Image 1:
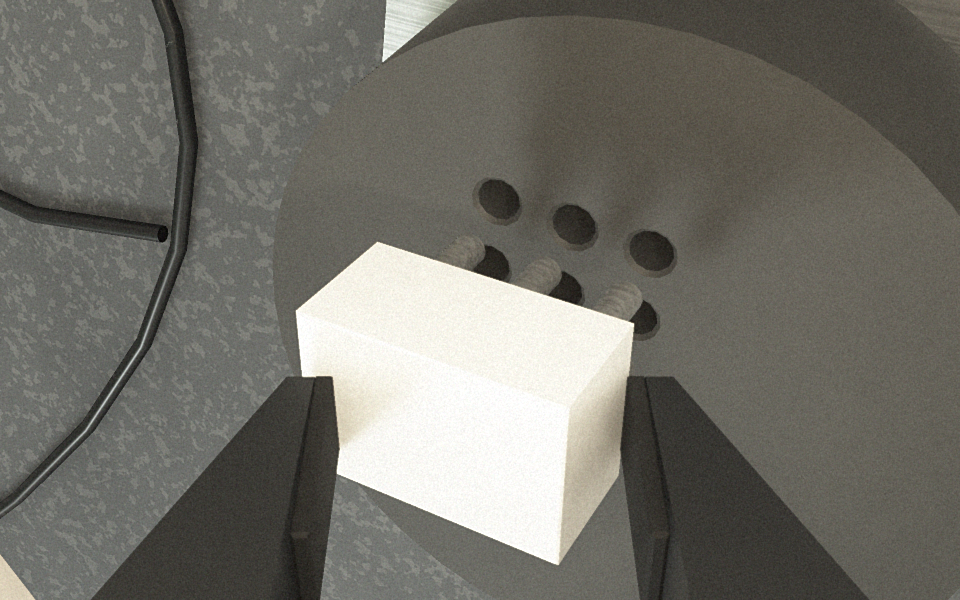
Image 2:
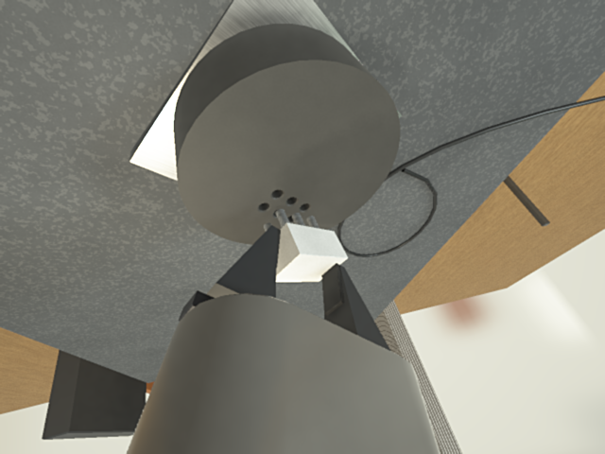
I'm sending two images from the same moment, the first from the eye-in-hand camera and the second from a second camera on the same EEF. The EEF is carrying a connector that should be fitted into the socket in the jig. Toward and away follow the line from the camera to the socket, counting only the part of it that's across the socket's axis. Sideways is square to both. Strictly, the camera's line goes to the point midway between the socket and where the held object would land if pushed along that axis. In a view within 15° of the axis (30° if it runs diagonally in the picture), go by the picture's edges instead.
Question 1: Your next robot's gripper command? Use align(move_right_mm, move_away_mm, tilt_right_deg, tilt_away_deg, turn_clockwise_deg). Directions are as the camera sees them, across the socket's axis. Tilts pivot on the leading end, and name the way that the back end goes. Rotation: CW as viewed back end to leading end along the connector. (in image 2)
align(0.5, 1.1, -3, -5, 7)
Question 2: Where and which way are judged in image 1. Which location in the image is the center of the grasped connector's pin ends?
[544, 306]
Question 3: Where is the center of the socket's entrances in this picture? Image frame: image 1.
[565, 260]
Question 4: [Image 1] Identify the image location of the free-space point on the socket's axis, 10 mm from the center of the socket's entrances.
[541, 295]
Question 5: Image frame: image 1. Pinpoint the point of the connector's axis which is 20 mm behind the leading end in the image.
[475, 383]
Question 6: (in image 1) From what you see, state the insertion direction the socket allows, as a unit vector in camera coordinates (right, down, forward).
[0.40, -0.53, 0.75]
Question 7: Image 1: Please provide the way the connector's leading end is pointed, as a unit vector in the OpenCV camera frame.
[0.49, -0.50, 0.72]
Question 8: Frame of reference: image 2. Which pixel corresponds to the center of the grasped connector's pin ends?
[289, 221]
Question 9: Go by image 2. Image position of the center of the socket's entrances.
[285, 207]
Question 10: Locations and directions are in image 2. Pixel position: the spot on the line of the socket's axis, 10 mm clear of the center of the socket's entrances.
[289, 220]
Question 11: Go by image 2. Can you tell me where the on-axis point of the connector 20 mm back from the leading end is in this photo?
[302, 250]
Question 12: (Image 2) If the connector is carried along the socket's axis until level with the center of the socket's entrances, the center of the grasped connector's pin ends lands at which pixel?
[284, 207]
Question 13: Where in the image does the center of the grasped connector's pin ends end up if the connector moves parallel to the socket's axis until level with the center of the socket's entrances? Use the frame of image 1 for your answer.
[573, 263]
